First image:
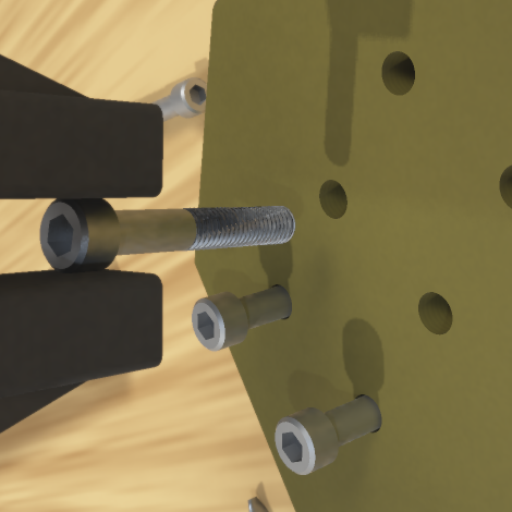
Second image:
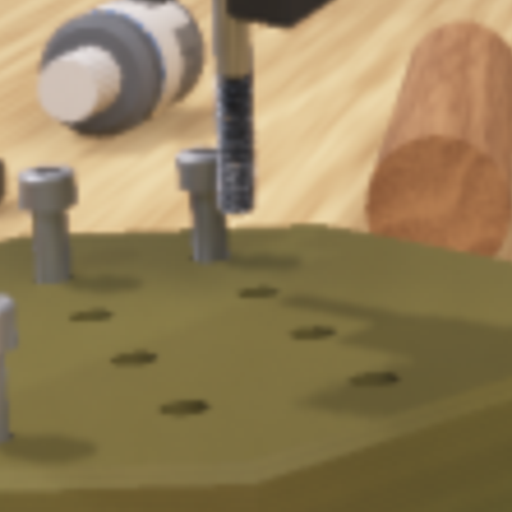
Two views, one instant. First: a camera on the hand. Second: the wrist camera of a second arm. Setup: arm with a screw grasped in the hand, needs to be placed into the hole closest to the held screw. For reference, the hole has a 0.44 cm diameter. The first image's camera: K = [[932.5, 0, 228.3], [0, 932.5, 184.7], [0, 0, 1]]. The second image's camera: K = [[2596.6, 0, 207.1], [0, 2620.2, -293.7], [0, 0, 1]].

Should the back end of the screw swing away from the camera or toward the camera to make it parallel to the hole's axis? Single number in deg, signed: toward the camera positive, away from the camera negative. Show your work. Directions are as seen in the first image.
If it were straight, the screw would be seen about 51° from end-on
It's seen about 38° from end-on
Its back end leans 51 - 38 = 13° toward the camera, so its leading end points away from the camera
=> -13

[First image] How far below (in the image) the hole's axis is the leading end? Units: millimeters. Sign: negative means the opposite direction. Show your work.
Leading end at (281,224), hole at (333,199)
Gap along the axis ≈ 8.7 mm
Pushed straight in, it lands at (341,209)
Its miss has a component of 12.0 px down in the image
Scale that way ≈ 9.14 px/mm
Offset = 12.0 / 9.14 = 1.3 mm
=> 1.3

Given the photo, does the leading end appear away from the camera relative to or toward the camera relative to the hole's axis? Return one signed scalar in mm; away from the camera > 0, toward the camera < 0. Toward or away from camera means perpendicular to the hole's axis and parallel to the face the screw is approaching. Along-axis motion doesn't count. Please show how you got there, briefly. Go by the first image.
The first image: leading end at (281,224), hole at (333,199)
The second image: leading end at (237,207), hole at (258,292)
Let g be the gap along the axis, d the offset away from the first image's camera, and s the offset downward in the first image
s ≈ 1.3 mm
In the first image it looks 5.8 mm out along the axis: 0.74 g + 0.68 d - 0.01 s = 5.8
In the second image it looks 8.3 mm out along the axis: 0.97 g + 0.22 d + 0.09 s = 8.3
Solving: g = 8.6 mm, d = -0.8 mm
=> -0.8

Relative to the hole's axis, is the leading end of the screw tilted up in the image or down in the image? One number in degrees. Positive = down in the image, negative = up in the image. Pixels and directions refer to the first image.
7
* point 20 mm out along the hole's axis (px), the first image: (185,234)
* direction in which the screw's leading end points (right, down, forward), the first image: [0.66, 0.00, 0.75]
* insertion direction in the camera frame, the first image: [0.79, -0.16, 0.60]
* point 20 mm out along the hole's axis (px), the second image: (245,91)
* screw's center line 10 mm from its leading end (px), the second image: (234,114)
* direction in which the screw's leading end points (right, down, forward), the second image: [0.03, 0.96, 0.27]
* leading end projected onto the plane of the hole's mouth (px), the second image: (243,294)

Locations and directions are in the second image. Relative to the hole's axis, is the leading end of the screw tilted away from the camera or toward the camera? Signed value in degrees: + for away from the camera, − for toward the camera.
14

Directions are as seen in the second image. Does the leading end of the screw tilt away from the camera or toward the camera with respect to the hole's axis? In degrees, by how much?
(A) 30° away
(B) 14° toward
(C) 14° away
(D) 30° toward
C

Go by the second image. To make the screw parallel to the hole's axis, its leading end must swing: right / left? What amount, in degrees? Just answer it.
right, 2°

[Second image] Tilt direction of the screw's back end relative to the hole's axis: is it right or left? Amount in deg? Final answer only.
right, 2°
